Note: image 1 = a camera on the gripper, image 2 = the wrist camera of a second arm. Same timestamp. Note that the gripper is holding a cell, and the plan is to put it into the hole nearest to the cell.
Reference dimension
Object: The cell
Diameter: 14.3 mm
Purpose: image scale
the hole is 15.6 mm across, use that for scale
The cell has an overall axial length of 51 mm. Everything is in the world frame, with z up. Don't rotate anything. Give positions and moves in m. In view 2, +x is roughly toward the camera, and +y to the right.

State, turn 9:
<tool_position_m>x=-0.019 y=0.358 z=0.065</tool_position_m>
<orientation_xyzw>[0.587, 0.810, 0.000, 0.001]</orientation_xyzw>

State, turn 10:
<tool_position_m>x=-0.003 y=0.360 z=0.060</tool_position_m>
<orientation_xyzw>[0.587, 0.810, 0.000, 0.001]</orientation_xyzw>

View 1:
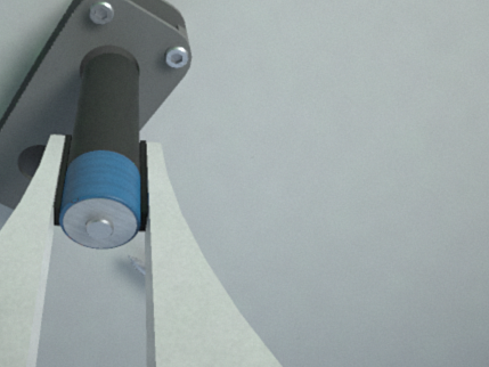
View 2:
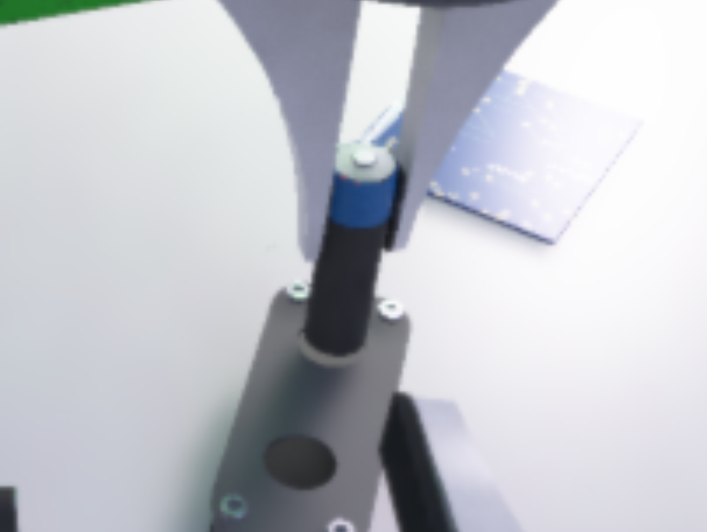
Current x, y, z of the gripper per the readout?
x=-0.003 y=0.360 z=0.060
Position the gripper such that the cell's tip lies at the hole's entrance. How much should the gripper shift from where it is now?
x=0.000 y=0.000 z=-0.002
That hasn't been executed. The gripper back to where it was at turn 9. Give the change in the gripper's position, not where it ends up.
x=-0.016 y=-0.002 z=0.005
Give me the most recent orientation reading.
[0.587, 0.810, 0.000, 0.001]
